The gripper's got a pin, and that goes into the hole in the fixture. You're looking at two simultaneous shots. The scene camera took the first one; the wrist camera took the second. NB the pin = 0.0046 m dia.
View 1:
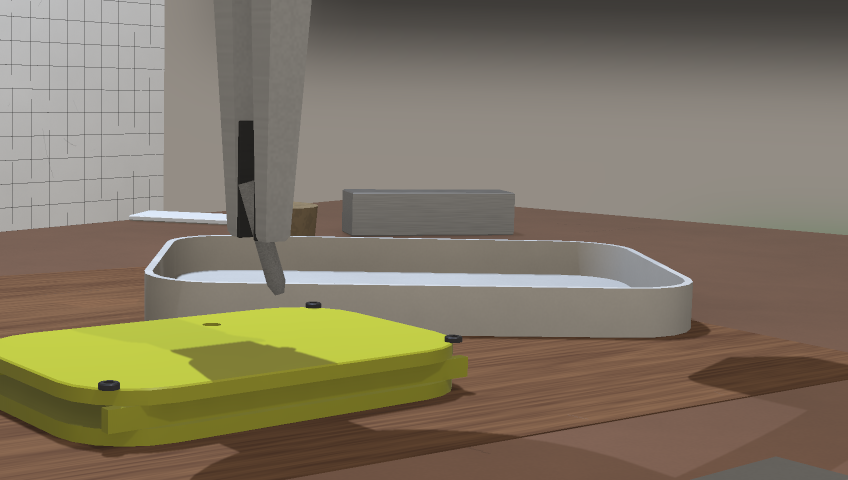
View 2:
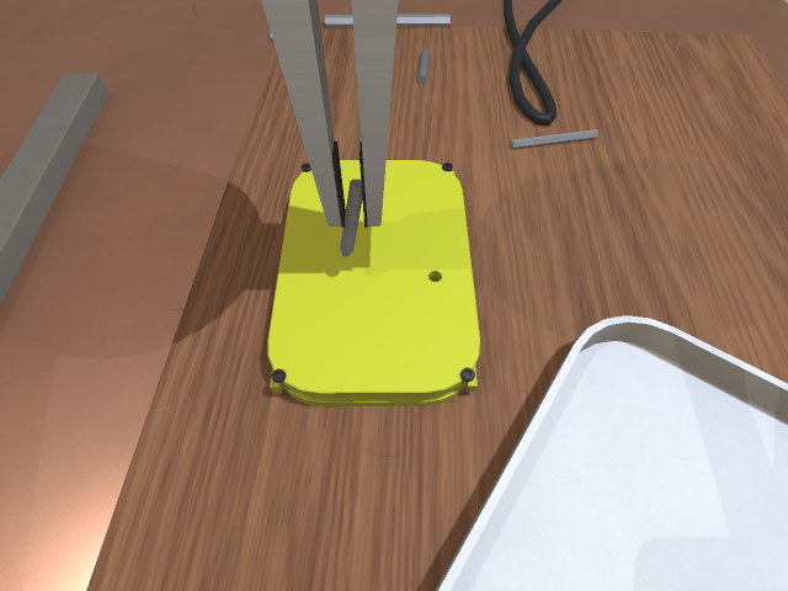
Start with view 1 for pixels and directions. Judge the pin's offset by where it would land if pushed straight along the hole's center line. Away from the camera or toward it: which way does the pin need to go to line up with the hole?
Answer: away

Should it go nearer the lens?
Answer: No

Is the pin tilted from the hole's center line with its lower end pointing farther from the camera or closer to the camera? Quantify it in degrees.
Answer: 2.7° closer

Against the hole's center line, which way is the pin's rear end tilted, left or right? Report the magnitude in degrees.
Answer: 16.6° left

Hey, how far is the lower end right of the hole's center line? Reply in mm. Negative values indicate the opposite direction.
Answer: 16.9

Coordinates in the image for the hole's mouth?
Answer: [211, 324]

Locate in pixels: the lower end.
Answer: [279, 293]

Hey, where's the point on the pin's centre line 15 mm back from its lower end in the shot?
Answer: [262, 234]

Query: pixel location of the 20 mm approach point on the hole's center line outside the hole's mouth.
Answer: [212, 249]

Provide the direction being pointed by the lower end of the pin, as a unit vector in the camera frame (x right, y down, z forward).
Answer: [0.26, 0.96, 0.10]

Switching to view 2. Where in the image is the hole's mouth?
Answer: [435, 276]

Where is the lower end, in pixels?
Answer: [345, 254]

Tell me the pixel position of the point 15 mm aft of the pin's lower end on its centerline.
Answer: [351, 219]

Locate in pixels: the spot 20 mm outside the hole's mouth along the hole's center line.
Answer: [439, 241]

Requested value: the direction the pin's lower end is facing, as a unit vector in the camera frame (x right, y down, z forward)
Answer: [-0.19, 0.71, 0.68]

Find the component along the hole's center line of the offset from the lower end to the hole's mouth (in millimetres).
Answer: 12.5

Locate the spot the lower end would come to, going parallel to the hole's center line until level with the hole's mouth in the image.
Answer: [348, 276]

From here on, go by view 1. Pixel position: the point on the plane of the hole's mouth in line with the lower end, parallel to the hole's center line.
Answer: [278, 344]

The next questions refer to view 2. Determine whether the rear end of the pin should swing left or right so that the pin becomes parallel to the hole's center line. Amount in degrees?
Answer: 11.2° left
